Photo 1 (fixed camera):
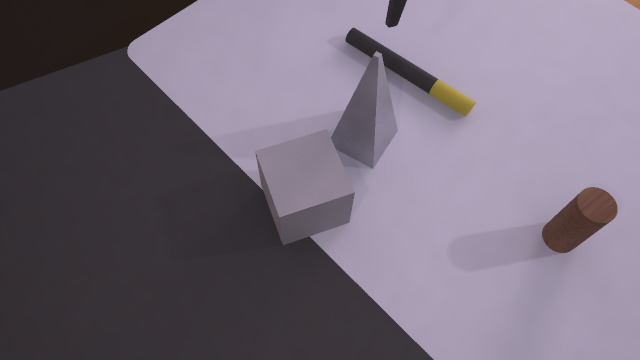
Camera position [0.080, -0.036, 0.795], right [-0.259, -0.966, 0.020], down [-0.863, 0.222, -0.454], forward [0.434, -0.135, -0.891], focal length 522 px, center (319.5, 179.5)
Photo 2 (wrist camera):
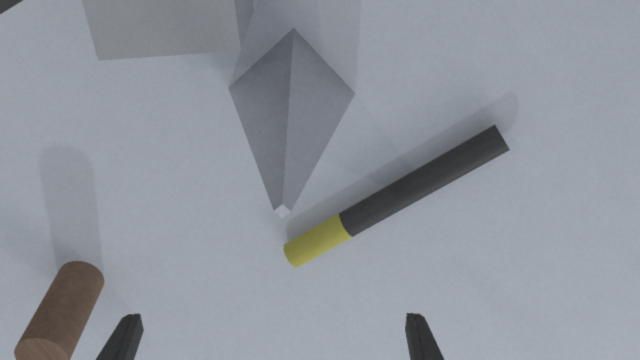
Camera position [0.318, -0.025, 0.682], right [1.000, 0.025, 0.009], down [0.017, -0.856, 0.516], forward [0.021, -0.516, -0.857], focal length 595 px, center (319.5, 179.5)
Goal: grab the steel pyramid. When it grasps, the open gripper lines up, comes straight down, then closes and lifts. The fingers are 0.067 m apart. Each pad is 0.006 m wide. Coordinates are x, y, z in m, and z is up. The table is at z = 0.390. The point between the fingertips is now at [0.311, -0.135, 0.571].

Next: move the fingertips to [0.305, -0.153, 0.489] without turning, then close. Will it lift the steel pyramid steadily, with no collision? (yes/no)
no

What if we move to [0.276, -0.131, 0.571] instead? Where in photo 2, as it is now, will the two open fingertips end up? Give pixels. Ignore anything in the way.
[3, 309] and [271, 308]

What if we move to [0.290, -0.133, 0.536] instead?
[100, 232] and [321, 232]

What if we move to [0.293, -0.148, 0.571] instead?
[82, 358] and [334, 357]

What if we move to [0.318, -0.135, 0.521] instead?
[204, 211] and [409, 211]
